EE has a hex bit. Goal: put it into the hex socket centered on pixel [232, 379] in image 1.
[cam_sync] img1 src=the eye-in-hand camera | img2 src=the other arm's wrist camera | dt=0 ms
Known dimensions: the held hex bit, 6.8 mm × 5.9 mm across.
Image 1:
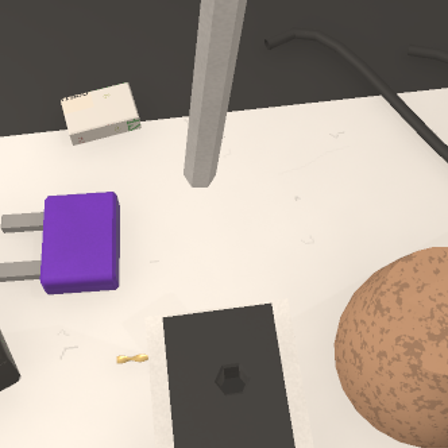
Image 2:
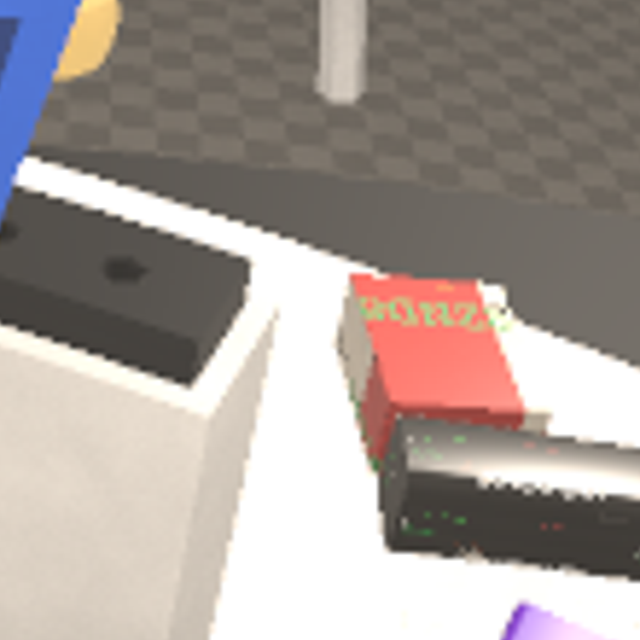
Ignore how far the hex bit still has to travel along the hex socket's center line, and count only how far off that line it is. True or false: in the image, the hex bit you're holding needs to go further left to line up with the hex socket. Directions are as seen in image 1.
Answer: False
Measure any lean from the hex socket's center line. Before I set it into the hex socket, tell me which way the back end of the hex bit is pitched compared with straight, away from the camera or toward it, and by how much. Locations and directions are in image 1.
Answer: Toward the camera by 6°
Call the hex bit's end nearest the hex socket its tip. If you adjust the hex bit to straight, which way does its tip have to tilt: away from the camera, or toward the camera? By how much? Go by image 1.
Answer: Toward the camera, 6 degrees
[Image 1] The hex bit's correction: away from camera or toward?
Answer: Toward the camera.
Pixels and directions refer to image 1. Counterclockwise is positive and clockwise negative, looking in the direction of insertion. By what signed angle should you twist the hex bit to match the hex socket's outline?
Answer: +6°
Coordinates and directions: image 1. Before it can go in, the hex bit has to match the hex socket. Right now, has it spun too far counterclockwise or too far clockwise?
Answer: clockwise
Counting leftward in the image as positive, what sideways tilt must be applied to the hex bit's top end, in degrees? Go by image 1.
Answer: 7°
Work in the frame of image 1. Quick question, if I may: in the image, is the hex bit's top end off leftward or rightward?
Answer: It is off 7° rightward.
